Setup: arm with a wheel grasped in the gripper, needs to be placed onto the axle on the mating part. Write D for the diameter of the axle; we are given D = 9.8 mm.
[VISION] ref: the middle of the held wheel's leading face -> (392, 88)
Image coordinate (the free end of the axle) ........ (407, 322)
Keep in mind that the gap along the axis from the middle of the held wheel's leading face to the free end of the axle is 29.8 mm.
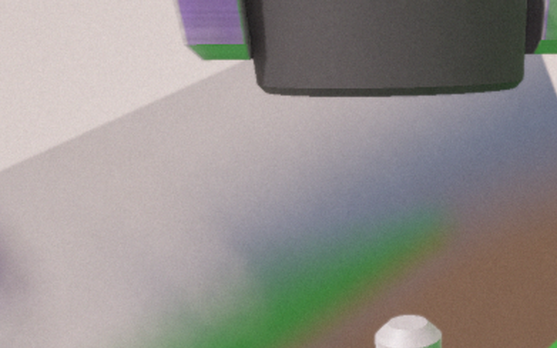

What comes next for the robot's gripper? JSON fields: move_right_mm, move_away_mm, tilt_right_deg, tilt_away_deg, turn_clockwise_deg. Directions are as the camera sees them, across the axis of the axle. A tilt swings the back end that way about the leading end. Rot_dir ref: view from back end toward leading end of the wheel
{"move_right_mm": 0.4, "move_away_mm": -0.2, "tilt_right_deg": 0, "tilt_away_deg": 0, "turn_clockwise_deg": 0}
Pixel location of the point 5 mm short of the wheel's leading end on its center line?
(389, 39)
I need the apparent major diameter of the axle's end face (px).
39 px
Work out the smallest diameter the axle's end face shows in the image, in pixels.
15 px
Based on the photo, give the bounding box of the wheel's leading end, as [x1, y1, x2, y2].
[258, 81, 522, 97]
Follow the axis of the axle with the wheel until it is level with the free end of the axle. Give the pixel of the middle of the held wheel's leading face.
(405, 322)
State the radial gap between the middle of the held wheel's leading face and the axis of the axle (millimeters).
0.4 mm
